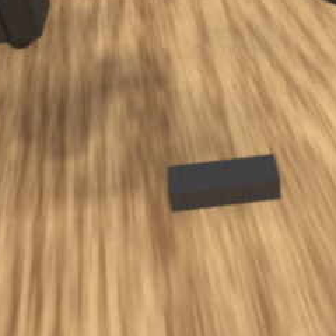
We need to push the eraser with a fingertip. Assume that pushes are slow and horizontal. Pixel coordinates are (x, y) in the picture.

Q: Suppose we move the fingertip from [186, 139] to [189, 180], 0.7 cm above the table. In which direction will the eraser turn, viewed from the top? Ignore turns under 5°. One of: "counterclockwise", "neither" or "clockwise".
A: counterclockwise

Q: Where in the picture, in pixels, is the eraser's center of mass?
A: [223, 182]

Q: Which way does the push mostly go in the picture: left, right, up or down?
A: down
